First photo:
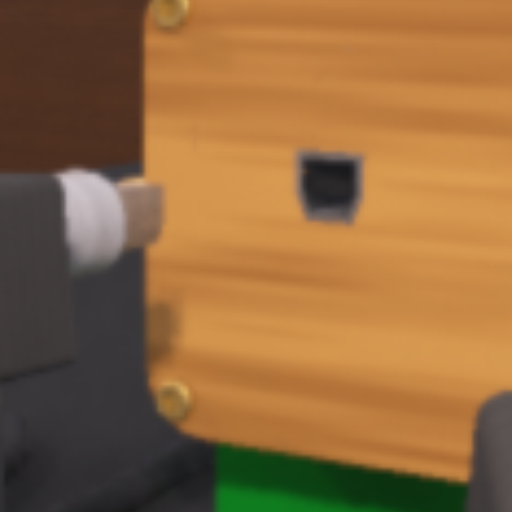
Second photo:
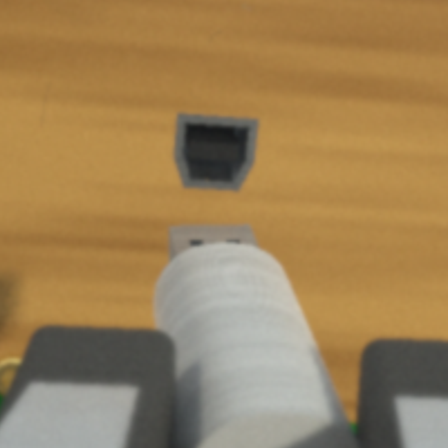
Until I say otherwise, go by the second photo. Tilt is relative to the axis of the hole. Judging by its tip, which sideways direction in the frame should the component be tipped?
Right
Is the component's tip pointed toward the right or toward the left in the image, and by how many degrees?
Toward the left, 2°
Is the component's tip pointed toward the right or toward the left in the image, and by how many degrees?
Toward the left, 2°
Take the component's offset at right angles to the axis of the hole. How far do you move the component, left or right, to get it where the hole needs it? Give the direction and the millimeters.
3.2 mm right
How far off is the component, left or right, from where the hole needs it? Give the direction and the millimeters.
3.2 mm left
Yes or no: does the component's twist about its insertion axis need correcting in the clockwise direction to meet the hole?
Yes
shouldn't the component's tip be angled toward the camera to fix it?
yes
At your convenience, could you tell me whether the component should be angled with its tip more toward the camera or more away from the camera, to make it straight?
Toward
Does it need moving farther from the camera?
Yes.
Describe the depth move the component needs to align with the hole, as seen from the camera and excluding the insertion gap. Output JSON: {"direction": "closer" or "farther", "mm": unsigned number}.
{"direction": "farther", "mm": 2.9}
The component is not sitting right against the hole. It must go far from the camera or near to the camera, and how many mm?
Far from the camera, by 2.9 mm.
